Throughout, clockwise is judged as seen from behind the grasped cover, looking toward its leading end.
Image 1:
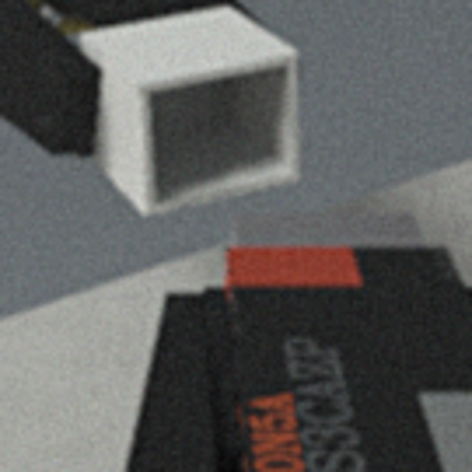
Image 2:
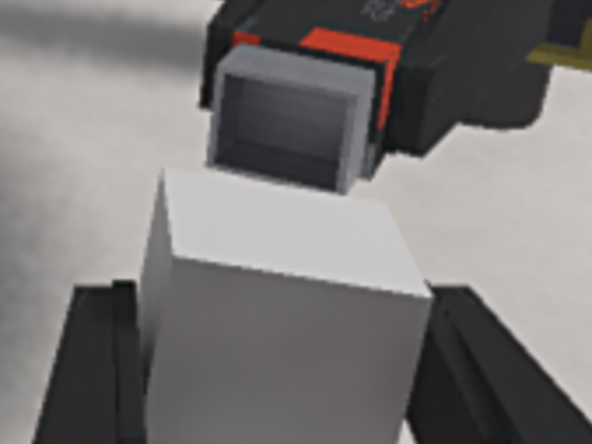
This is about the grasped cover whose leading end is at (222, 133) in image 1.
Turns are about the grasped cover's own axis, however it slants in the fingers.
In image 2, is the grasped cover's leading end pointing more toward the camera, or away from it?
Away

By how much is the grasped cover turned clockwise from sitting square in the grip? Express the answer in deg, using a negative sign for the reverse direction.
10

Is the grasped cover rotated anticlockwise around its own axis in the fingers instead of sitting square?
No
